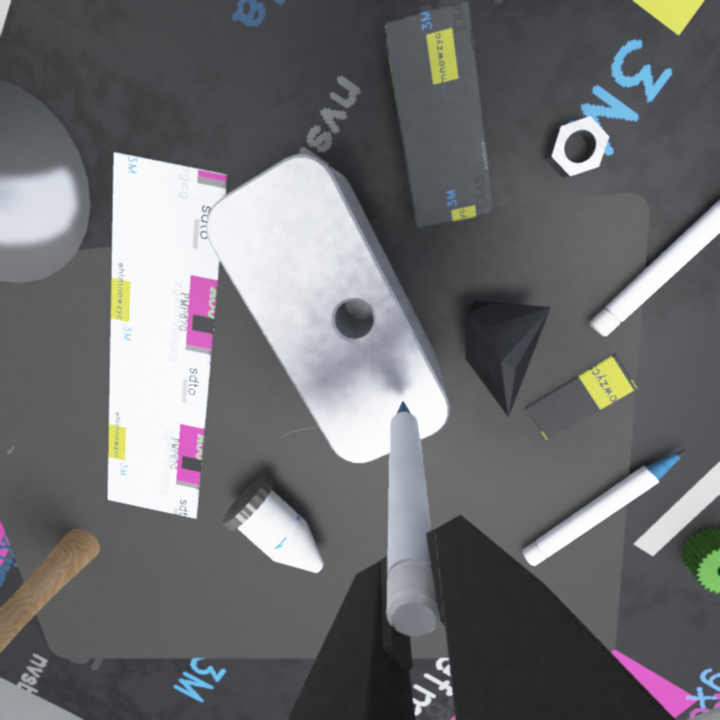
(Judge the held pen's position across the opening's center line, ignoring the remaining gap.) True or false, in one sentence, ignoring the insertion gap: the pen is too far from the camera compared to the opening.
True, it is too far from the camera.
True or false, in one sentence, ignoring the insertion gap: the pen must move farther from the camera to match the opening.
False, it must not move farther from the camera.
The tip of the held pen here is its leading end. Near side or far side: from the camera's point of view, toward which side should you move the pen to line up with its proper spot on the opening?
Near side
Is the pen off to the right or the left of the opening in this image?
The right
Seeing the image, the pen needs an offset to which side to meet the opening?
The left
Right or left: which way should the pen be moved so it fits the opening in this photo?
left
